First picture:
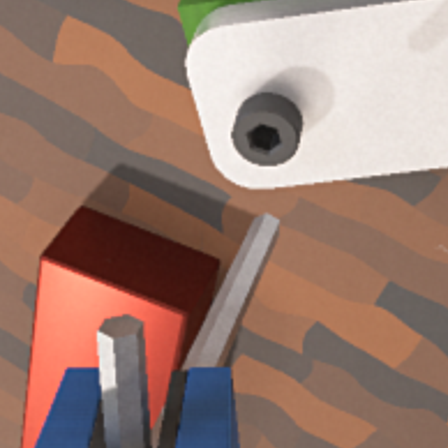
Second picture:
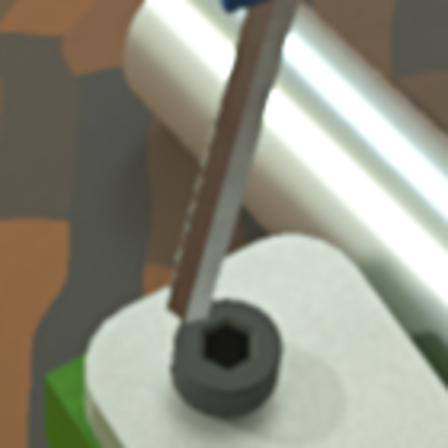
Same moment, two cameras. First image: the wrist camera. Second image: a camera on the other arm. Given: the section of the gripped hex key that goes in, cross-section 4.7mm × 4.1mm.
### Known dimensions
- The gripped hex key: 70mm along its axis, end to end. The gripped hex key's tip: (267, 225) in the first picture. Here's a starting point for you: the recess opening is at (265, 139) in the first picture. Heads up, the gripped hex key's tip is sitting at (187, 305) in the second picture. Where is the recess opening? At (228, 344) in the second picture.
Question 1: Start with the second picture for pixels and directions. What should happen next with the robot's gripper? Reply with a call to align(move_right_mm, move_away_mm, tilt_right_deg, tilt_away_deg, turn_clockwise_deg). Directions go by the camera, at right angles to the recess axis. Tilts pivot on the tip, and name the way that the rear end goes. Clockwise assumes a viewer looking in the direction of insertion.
align(4.5, 4.7, -6, -8, -10)
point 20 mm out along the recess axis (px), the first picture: (248, 210)
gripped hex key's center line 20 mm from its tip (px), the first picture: (238, 289)
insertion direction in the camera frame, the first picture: [0.04, -0.50, 0.87]
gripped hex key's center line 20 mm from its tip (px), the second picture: (224, 174)
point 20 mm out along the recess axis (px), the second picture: (240, 245)
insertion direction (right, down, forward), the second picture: [-0.16, 0.56, 0.81]
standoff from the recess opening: 1.55 cm
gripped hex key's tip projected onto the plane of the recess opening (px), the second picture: (180, 379)
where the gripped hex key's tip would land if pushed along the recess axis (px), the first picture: (279, 170)
